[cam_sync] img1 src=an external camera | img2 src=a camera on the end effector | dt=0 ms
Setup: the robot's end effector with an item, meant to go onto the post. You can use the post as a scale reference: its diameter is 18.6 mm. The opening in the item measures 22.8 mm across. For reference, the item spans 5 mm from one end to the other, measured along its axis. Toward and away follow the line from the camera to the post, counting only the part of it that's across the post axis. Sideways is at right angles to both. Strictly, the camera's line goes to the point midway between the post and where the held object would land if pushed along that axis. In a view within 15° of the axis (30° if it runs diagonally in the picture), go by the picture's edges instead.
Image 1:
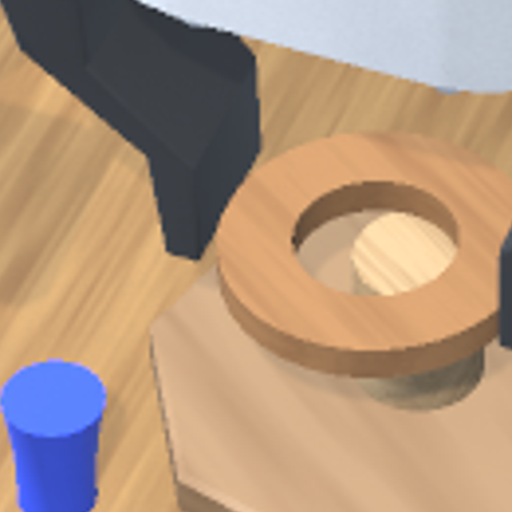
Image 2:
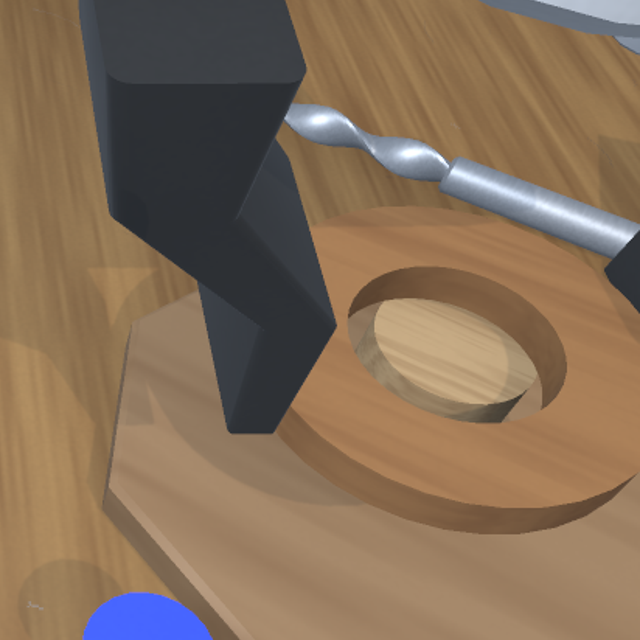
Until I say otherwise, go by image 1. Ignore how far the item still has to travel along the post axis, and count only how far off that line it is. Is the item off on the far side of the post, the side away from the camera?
No

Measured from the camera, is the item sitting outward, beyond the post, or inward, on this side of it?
Inward

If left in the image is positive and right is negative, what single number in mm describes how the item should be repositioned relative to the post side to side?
-6.0 mm

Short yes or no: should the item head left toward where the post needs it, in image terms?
No

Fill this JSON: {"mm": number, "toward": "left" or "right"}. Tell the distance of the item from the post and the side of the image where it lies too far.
{"mm": 6.0, "toward": "left"}

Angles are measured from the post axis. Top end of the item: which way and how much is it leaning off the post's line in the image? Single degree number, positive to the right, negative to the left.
-1.9°
